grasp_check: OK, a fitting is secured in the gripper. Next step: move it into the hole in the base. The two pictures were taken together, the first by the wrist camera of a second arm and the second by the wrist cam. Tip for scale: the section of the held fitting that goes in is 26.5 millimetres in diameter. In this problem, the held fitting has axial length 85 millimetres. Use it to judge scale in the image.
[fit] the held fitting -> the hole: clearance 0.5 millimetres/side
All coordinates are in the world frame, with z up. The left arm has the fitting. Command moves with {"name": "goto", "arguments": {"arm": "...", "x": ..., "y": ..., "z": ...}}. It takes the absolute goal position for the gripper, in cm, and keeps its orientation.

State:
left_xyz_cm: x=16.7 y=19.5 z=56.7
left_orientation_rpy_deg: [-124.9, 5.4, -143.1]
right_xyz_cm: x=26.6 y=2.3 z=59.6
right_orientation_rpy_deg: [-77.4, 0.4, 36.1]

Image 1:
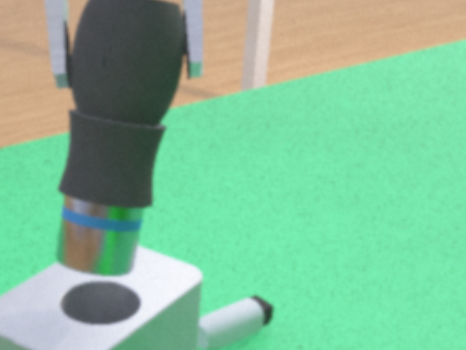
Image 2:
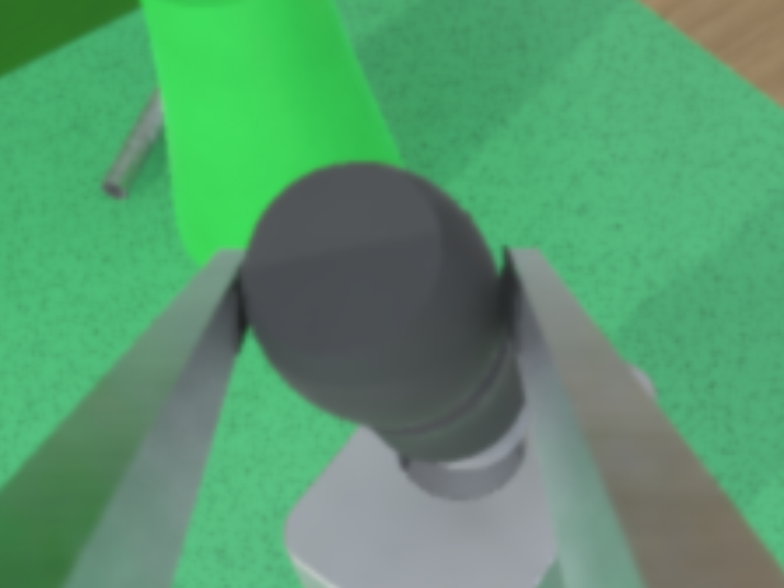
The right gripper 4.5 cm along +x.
{"name": "goto", "arguments": {"arm": "right", "x": 31.1, "y": 2.3, "z": 59.6}}
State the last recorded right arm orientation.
[-77.4, 0.4, 36.1]
